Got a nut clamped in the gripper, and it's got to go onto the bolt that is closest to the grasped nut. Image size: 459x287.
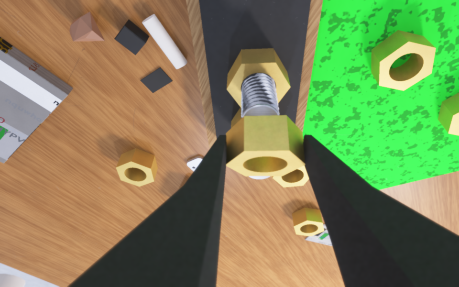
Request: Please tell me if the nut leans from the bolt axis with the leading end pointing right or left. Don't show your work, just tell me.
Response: Right

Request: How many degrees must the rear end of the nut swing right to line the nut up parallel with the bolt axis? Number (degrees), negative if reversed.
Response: 2

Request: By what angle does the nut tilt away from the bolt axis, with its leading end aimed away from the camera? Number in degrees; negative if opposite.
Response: -20

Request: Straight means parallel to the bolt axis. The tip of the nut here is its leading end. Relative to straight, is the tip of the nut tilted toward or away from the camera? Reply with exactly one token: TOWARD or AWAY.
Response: TOWARD

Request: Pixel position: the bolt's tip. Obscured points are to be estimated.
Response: [260, 120]

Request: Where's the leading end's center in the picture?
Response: [263, 132]

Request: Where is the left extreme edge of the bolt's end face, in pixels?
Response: [243, 122]

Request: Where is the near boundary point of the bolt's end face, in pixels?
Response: [259, 106]

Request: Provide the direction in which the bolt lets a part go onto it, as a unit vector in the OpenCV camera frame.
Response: [0.03, -0.69, 0.72]

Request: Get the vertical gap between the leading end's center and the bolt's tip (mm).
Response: 10.6

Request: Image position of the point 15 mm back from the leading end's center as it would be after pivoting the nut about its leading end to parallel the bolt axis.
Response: [265, 150]

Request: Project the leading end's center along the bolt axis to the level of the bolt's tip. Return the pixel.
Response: [262, 120]
